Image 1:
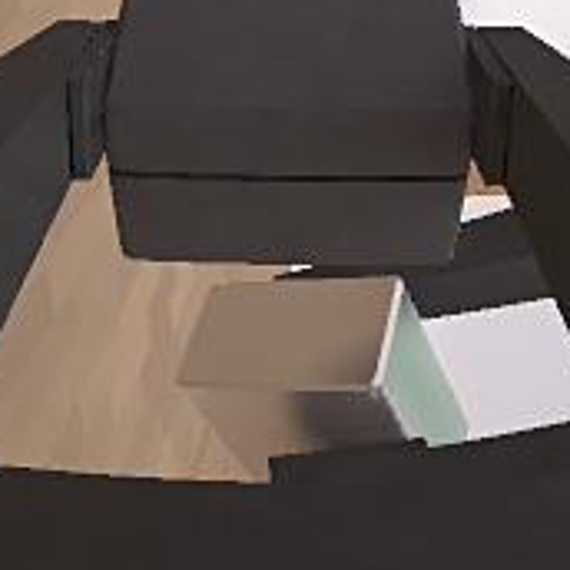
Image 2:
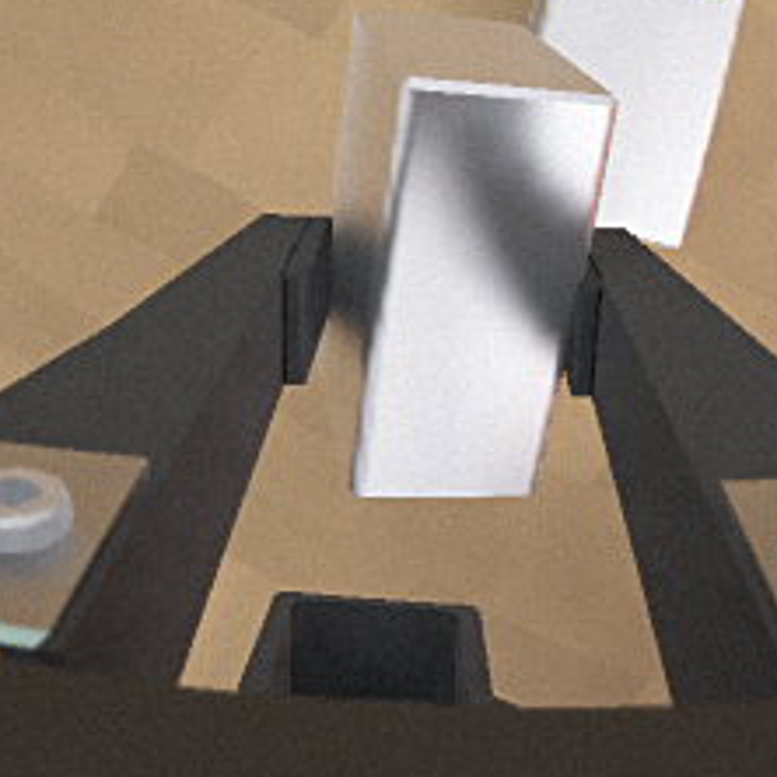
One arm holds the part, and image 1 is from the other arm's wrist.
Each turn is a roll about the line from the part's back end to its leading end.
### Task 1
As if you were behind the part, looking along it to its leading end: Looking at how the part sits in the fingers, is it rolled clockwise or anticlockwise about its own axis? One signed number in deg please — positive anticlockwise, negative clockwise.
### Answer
13
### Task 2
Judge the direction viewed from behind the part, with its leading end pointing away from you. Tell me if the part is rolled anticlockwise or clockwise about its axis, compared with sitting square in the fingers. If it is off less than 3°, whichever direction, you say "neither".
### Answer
anticlockwise
